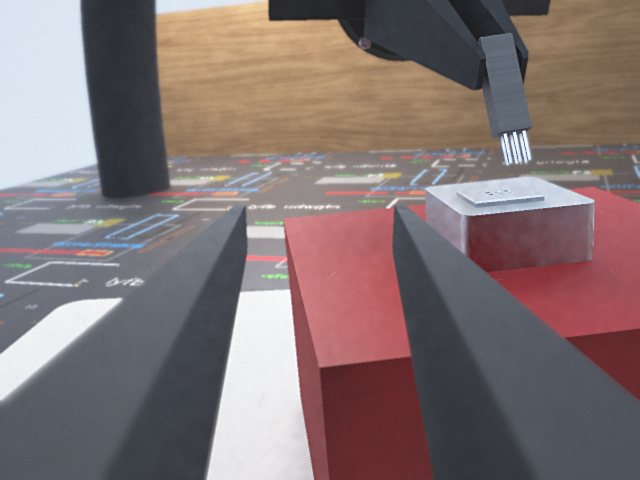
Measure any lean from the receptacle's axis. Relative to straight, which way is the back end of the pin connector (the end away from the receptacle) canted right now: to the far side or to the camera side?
Far side
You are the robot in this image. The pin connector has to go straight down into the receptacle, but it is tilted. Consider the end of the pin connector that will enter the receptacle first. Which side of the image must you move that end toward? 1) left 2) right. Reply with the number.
1
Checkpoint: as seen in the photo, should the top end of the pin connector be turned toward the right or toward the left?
right
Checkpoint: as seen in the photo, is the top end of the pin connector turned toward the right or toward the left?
left
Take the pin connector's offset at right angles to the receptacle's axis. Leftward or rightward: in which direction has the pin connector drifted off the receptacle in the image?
Rightward
